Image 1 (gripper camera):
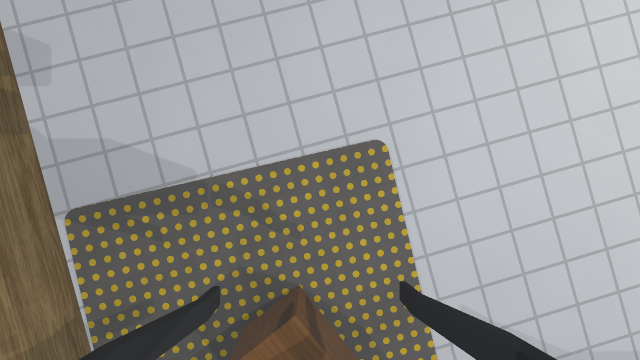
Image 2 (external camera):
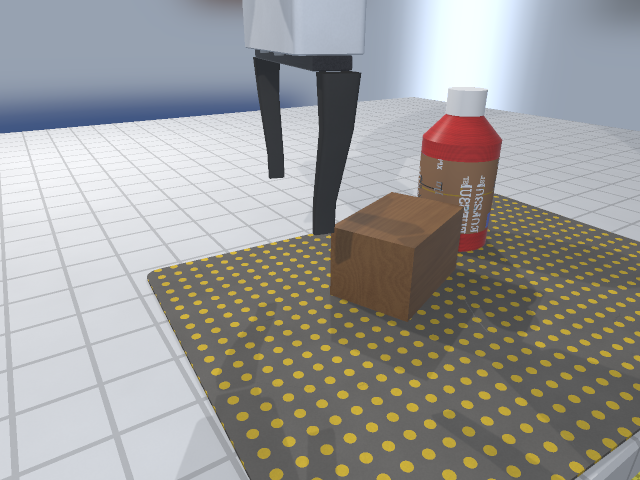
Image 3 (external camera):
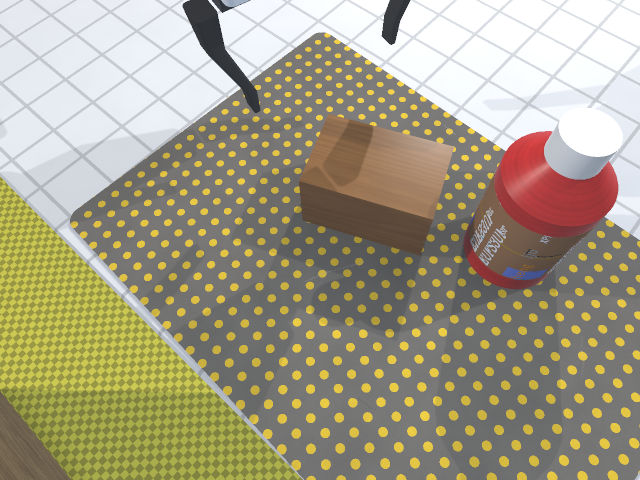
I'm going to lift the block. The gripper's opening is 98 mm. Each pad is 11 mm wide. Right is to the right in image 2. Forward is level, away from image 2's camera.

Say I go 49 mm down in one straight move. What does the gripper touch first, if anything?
Nothing
